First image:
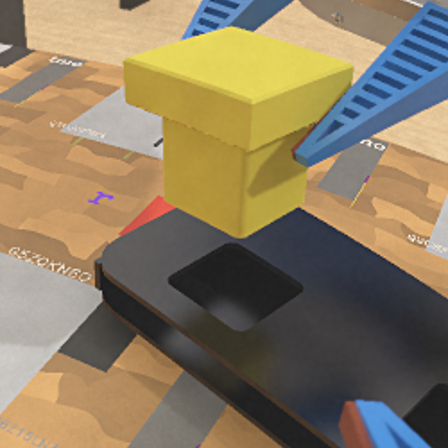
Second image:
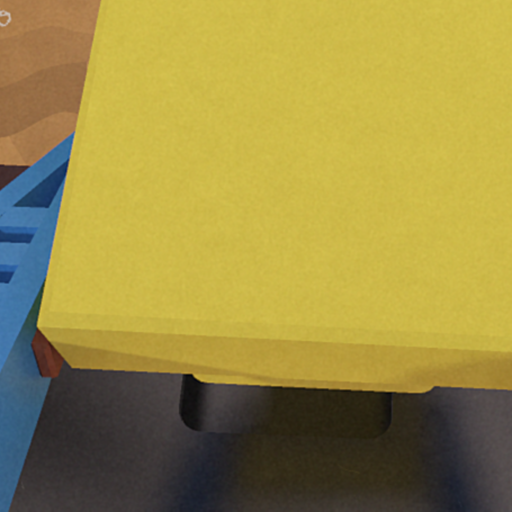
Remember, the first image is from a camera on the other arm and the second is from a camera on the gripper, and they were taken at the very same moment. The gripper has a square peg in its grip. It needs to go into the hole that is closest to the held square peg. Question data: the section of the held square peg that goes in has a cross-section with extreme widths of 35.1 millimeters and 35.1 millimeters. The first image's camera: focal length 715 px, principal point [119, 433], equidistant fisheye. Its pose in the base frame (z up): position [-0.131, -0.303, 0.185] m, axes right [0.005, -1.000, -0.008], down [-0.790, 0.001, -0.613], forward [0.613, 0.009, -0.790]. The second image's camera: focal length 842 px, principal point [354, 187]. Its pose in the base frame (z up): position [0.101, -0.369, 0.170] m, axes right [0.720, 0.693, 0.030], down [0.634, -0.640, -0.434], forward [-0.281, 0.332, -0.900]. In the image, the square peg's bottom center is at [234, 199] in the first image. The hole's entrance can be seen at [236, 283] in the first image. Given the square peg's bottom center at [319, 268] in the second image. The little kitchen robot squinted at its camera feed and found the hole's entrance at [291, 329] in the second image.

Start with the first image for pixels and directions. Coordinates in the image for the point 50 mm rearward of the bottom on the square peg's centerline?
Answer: [240, 59]

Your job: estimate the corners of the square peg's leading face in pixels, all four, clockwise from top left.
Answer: [160, 199], [229, 165], [307, 201], [240, 240]

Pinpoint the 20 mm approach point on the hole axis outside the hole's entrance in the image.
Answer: [242, 239]

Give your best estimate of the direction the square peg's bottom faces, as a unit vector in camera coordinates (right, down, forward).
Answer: [0.05, 0.65, 0.76]

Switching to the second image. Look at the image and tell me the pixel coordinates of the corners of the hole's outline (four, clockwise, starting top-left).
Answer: [200, 230], [395, 239], [392, 439], [175, 430]

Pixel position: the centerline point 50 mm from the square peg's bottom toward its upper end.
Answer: [352, 87]

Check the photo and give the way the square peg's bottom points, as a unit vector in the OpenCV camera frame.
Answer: [-0.10, 0.43, 0.90]

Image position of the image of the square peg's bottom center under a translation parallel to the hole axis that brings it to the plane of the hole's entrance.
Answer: [321, 332]

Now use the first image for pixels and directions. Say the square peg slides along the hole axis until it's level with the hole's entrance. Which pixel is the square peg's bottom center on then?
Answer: [225, 275]

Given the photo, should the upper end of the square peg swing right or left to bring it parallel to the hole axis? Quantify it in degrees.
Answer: Right, 3.1°

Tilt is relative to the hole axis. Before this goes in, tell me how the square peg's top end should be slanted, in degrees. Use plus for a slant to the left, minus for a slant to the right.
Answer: -3.1°

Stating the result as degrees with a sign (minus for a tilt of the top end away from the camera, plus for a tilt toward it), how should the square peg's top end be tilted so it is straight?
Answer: +2.4°

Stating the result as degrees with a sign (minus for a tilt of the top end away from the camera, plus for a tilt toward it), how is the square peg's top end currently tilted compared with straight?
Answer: -2.4°

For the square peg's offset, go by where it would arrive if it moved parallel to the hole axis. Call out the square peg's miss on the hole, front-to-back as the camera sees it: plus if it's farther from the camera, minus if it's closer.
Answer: +3.5 mm

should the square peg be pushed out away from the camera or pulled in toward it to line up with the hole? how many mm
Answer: pulled in toward the camera, 3.5 mm

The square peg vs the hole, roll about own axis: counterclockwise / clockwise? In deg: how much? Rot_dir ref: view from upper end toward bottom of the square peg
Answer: Counterclockwise, 0.5°
